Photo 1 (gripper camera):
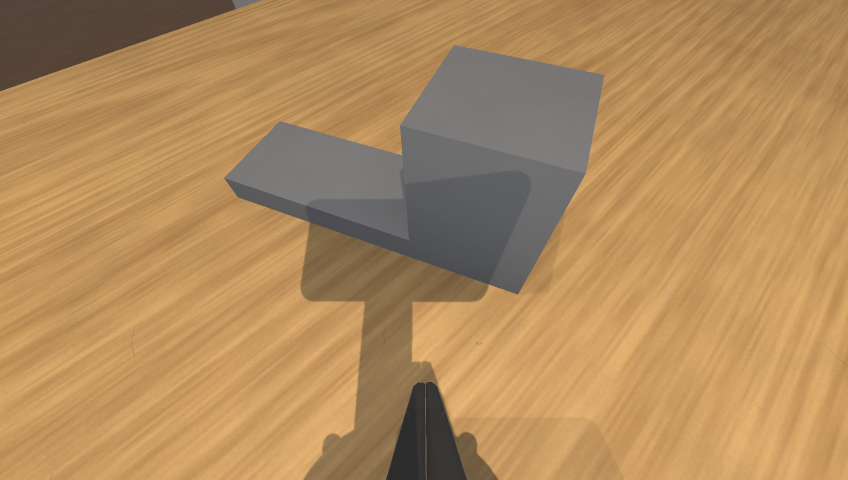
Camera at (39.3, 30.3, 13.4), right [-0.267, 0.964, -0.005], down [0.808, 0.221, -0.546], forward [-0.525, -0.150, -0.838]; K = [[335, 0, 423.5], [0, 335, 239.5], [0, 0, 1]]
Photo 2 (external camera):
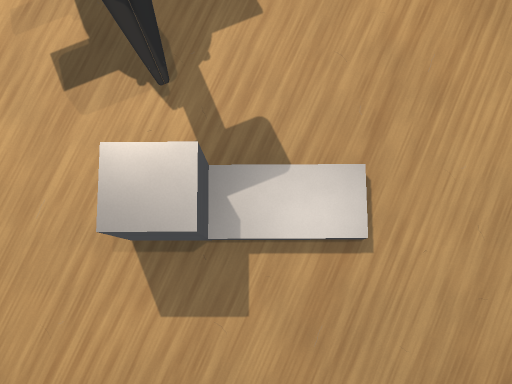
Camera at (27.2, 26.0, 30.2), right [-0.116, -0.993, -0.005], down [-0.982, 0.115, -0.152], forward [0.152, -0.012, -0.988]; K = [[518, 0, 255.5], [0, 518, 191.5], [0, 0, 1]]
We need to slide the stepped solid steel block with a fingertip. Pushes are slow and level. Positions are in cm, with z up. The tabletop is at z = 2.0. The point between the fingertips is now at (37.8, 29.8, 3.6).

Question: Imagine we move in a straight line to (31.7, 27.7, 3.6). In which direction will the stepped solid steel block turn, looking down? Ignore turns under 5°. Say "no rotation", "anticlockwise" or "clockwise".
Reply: clockwise

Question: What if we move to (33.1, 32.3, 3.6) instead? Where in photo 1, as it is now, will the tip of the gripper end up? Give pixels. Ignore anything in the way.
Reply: (533, 263)

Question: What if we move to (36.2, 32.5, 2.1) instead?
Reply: (517, 367)

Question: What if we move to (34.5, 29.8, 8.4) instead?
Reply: (467, 178)
